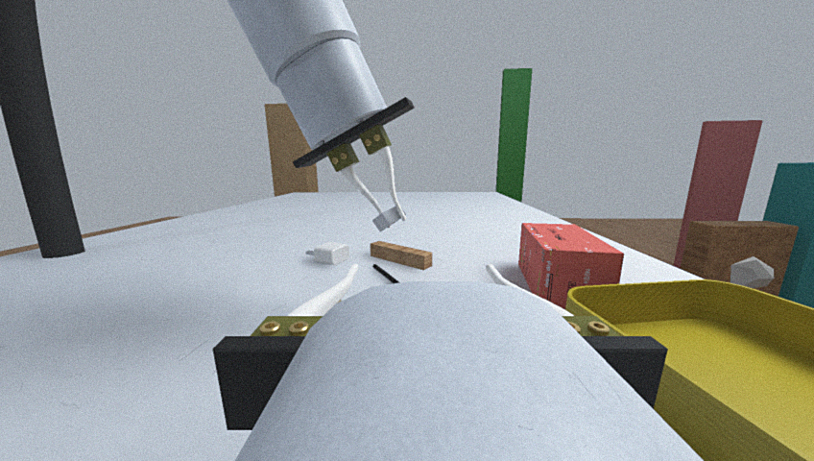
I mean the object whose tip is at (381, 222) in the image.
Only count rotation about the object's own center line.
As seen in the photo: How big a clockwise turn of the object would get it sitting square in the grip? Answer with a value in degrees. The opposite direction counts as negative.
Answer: +11.3
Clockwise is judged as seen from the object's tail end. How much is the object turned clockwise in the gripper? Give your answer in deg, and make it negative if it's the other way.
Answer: +11.3
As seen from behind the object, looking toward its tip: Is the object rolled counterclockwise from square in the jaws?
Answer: no
